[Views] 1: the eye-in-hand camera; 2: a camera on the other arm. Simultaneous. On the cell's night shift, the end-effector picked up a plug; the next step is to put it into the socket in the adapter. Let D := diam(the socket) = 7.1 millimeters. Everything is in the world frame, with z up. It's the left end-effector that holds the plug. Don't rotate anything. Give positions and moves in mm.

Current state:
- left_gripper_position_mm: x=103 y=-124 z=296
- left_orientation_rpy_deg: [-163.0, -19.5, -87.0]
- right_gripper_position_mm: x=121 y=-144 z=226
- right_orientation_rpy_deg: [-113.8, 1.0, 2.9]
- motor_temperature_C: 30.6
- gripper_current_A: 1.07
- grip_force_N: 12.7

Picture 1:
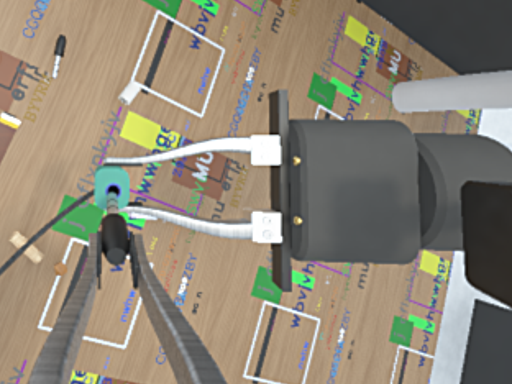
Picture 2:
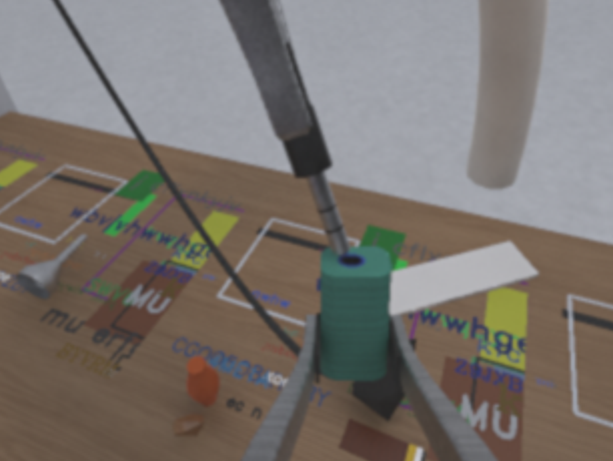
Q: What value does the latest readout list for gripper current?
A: 1.07 A
